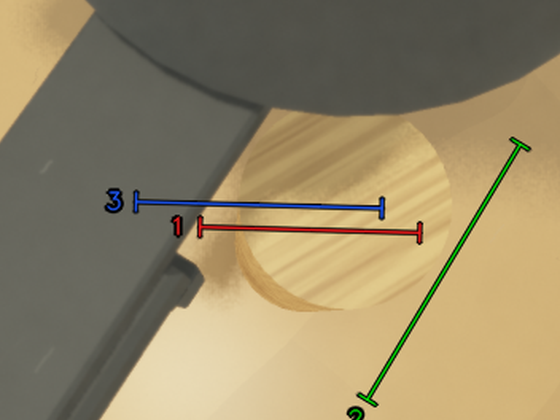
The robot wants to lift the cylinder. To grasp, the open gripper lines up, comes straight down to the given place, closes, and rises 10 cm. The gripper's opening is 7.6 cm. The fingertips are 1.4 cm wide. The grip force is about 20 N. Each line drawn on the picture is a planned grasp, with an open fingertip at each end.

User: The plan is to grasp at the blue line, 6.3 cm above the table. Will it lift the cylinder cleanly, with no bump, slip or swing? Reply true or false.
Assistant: false
